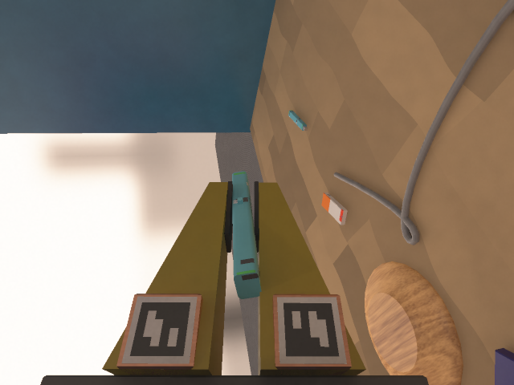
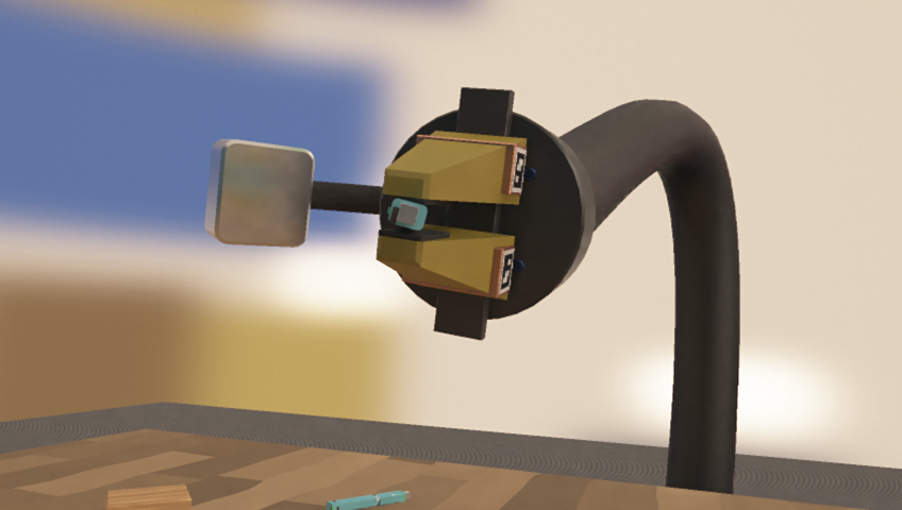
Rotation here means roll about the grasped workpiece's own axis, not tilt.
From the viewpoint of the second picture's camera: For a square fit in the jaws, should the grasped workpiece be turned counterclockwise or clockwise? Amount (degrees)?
9° counterclockwise

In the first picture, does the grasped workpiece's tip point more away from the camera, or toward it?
away

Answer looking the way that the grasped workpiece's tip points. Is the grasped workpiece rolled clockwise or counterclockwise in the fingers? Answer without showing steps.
counterclockwise
